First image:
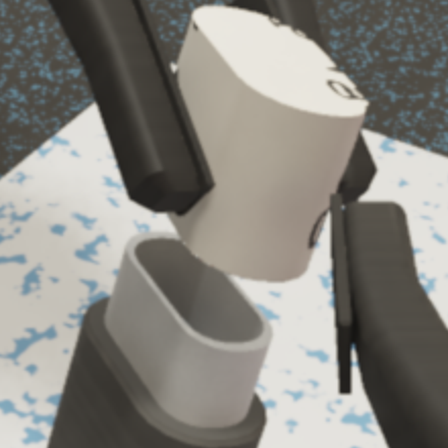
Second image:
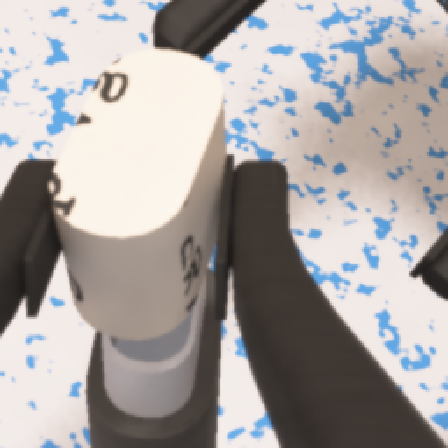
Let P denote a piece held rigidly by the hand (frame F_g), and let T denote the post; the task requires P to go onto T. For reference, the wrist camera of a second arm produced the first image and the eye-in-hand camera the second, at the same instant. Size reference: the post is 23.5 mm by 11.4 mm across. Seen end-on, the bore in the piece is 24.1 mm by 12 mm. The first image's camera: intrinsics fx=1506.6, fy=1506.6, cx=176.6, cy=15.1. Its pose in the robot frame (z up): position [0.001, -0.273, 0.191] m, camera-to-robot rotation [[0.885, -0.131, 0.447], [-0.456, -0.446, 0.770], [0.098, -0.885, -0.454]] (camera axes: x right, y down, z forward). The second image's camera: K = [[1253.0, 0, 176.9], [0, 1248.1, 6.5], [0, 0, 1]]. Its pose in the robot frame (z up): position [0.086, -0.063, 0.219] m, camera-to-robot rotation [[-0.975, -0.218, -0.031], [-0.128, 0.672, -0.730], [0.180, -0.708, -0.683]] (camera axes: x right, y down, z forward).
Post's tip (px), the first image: [197, 287]
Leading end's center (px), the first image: [222, 218]
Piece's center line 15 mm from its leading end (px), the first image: [262, 100]
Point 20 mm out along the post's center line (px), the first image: [245, 137]
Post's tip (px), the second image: [155, 289]
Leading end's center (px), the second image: [152, 243]
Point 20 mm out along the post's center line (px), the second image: [154, 189]
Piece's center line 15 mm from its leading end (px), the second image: [142, 166]
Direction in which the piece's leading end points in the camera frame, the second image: [0.06, 0.72, 0.69]
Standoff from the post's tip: 9.5 mm
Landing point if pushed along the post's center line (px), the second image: [153, 289]
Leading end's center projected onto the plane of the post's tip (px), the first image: [200, 287]
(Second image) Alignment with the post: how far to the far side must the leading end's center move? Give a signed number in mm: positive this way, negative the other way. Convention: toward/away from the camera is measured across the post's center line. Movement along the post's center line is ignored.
-0.1
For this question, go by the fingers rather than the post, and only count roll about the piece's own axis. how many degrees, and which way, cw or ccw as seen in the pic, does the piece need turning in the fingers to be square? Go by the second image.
14° ccw
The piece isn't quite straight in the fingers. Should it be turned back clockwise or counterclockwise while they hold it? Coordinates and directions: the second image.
It should be turned back counterclockwise, 14 degrees.
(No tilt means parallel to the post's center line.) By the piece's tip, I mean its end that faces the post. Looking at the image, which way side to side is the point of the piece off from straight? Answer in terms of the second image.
Right
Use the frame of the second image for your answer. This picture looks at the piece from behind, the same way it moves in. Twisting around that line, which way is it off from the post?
Clockwise.
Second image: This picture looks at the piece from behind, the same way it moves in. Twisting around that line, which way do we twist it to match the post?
Counterclockwise.
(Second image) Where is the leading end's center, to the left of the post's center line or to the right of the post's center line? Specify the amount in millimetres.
0.3 mm left
